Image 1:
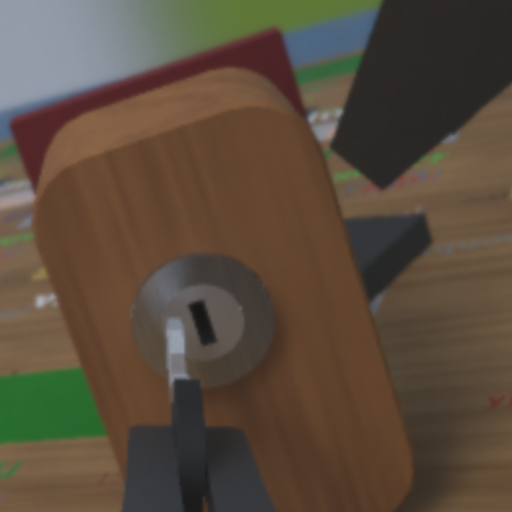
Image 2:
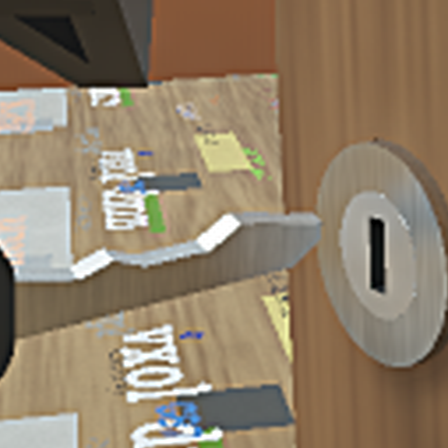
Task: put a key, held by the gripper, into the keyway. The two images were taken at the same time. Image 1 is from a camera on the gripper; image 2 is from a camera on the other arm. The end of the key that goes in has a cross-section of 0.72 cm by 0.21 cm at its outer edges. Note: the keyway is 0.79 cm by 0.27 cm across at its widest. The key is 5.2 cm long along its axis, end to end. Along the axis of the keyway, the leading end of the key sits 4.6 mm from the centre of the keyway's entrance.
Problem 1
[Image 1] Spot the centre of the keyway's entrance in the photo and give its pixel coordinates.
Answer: (202, 323)
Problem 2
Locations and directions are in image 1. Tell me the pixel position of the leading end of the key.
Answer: (173, 324)
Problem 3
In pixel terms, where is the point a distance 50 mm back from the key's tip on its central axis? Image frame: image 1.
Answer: (189, 498)
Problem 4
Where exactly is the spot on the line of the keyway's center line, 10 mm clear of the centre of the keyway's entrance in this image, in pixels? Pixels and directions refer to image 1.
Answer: (207, 346)
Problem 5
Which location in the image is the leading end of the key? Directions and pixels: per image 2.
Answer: (315, 226)
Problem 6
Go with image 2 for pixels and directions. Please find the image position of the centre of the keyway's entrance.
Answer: (377, 255)
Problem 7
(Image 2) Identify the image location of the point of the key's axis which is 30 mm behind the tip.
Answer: (40, 295)
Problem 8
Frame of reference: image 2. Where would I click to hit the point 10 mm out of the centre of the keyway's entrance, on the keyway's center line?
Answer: (295, 274)
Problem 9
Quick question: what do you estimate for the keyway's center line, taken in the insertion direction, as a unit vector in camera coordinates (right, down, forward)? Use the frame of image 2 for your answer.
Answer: [0.82, -0.17, 0.54]
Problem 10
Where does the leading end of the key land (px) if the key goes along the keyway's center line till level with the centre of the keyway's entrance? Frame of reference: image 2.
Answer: (353, 218)
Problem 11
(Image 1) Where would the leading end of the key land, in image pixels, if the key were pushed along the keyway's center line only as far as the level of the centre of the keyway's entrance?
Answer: (172, 313)
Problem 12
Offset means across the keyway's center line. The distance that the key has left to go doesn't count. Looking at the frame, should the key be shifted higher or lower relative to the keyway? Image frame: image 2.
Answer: Lower
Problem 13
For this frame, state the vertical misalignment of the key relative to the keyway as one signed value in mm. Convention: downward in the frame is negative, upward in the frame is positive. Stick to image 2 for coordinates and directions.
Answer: +4.2 mm
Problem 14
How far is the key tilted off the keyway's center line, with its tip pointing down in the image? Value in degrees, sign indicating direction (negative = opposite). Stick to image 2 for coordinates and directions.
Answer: -2
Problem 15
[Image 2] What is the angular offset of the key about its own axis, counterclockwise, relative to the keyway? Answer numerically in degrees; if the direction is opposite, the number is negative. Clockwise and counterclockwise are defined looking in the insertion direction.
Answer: -19
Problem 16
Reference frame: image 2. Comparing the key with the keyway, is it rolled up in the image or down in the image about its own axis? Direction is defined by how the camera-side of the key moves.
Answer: down
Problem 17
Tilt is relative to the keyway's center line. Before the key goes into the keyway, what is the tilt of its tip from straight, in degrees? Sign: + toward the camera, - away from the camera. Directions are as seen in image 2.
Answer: +2°
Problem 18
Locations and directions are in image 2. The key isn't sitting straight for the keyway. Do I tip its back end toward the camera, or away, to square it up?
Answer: Toward
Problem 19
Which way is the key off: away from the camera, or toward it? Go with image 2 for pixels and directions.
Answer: away
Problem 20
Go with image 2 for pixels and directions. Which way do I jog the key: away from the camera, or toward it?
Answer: toward
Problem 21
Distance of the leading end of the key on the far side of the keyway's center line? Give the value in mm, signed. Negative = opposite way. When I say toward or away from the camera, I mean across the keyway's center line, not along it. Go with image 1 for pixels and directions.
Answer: -2.4
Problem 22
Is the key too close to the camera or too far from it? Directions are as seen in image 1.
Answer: Too close
